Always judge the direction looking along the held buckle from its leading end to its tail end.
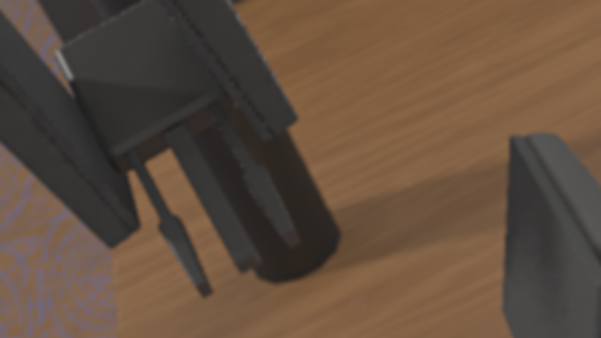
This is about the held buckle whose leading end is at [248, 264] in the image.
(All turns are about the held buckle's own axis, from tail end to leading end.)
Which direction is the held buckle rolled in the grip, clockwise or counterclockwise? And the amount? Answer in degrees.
9° clockwise
